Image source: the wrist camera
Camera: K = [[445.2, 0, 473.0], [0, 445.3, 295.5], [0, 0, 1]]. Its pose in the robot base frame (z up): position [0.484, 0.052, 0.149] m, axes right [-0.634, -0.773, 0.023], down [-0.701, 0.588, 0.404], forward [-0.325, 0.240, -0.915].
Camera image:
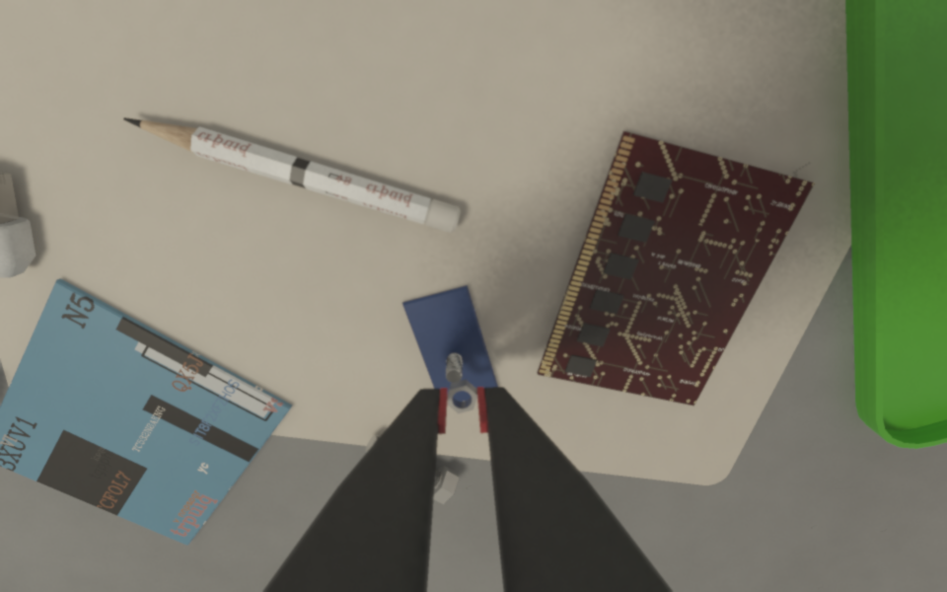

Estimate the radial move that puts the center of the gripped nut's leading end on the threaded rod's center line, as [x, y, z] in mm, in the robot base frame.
[5.1, -0.4, 0.0]
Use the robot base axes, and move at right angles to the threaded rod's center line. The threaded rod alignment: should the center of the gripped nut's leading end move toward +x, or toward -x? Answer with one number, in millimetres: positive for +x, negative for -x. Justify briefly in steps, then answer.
Move to the right ≈ -3.0 mm, along [-0.66, -0.76, 0.00]
Move away from the viewer ≈ -4.1 mm, along [-0.76, 0.66, 0.00]
x: -3.0 × -0.66 + -4.1 × -0.76 = 5.1 mm
Final answer: 5.1
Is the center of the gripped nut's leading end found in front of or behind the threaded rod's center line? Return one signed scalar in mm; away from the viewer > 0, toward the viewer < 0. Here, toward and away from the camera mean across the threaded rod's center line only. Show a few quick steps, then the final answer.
Leading end at [462, 392], threaded rod at [453, 376]
Gap along the axis ≈ 4.1 mm
Pushed straight on, it lands at [462, 385]
Its miss has a component of 9.5 px away from the viewer
Scale that way ≈ 2.32 px/mm
Offset = 9.5 / 2.32 = 4.1 mm
Final answer: 4.1
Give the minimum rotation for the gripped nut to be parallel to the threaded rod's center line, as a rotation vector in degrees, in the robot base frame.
[-6, -6, 0]
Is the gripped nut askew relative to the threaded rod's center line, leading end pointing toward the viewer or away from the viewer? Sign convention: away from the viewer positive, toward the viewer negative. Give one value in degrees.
8
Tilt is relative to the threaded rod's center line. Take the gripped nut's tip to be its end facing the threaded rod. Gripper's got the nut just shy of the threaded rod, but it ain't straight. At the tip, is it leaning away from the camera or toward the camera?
Away
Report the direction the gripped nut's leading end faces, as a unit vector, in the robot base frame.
[-0.11, 0.10, -0.99]
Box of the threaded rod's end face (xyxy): [445, 369, 461, 383]
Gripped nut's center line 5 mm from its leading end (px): [462, 399]
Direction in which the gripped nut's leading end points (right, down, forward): [-0.03, -0.27, 0.96]
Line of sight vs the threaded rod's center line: 34°
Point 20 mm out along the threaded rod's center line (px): [452, 412]
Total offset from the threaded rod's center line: 5.1 mm
